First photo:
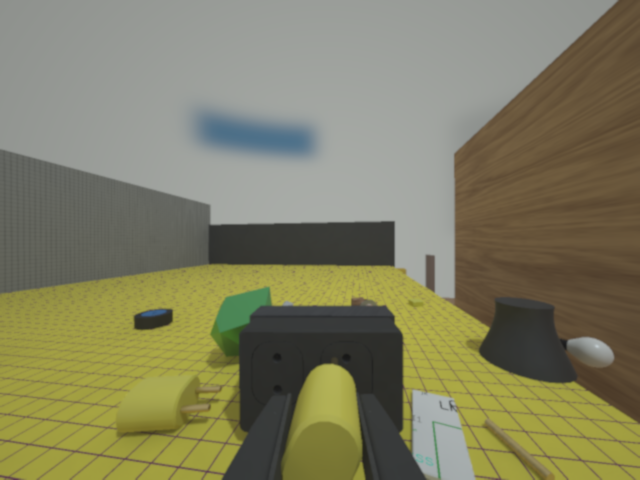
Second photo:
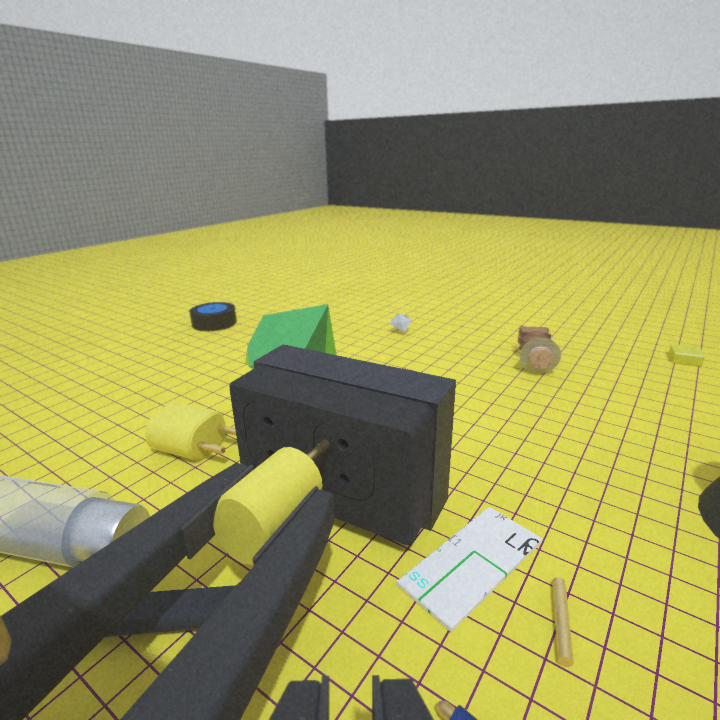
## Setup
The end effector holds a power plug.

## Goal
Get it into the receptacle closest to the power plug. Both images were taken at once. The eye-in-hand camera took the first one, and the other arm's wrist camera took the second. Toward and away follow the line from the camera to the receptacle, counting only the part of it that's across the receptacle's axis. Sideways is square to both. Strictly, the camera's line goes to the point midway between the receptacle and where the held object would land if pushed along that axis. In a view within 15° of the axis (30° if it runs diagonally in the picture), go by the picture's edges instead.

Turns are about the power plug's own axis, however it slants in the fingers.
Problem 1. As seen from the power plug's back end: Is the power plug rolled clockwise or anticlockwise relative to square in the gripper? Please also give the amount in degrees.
25 degrees clockwise
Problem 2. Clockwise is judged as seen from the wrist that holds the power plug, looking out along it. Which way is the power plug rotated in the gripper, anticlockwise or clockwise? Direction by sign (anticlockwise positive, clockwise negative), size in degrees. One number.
-25
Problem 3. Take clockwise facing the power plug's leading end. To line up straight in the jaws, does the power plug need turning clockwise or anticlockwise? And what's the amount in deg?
25 degrees clockwise
